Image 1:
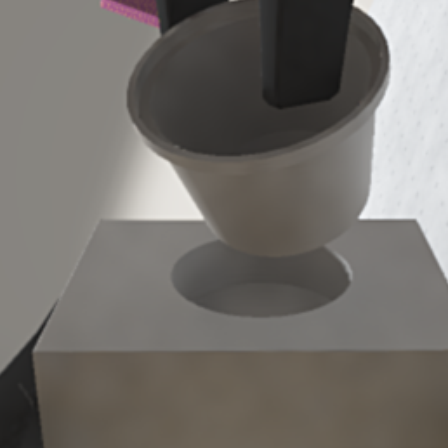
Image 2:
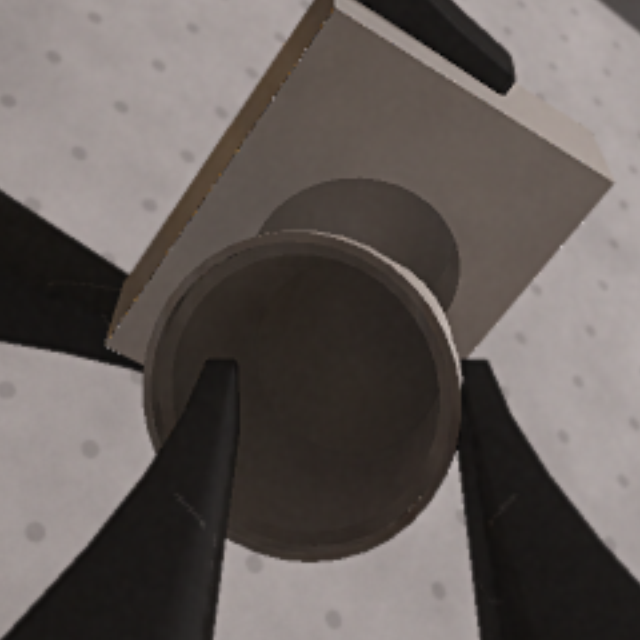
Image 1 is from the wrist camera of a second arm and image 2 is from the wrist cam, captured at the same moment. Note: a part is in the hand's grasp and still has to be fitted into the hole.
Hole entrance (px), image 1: (261, 271)
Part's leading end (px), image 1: (285, 188)
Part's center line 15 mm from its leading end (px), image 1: (266, 113)
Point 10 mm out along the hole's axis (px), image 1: (261, 210)
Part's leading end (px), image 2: (350, 354)
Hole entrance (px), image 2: (354, 272)
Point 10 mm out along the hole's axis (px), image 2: (355, 314)
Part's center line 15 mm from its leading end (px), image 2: (317, 380)
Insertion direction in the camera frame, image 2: [-0.02, -0.43, 0.90]
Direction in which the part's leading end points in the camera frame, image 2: [0.23, -0.03, 0.97]
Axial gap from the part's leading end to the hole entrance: 13 mm
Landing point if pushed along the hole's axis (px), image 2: (349, 297)
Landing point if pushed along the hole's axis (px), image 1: (284, 266)

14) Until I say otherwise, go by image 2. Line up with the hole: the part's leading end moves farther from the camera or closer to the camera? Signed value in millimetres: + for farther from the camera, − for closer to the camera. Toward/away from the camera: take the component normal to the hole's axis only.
-4

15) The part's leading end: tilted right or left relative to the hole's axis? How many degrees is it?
14° right

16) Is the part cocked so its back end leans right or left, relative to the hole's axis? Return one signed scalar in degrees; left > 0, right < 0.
14

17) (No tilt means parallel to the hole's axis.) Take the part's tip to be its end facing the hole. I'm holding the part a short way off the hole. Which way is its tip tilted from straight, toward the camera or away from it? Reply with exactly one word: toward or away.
away

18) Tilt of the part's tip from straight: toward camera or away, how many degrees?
Away, 24°

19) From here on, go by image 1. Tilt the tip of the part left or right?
Left

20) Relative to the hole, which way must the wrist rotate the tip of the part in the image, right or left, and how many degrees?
Left, 10 degrees
